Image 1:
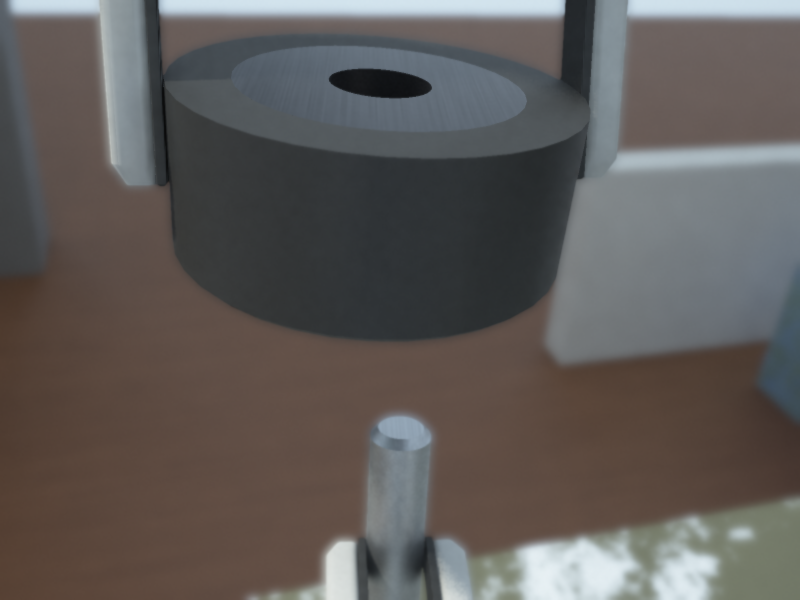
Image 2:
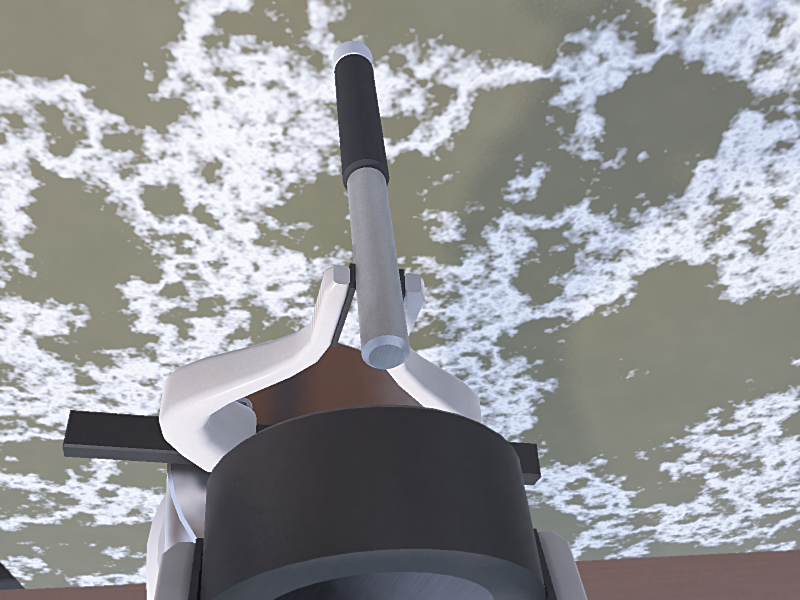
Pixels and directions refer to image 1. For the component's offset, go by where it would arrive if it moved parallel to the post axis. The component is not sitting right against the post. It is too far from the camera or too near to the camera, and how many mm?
Too near to the camera, by 0.8 mm.
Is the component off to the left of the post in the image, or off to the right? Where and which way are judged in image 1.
It's off to the left.
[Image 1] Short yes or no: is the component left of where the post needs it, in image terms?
Yes
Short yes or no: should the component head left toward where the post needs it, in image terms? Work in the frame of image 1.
No
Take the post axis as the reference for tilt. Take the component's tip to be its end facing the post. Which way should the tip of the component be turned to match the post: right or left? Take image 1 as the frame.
Right
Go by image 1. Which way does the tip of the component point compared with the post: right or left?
Left
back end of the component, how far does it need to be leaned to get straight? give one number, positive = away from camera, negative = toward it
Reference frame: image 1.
+8°
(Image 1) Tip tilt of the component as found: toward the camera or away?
As found, the tip is tilted 8° away from the camera.
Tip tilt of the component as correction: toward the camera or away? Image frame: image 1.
As correction, the tip should be tilted 8° toward the camera.
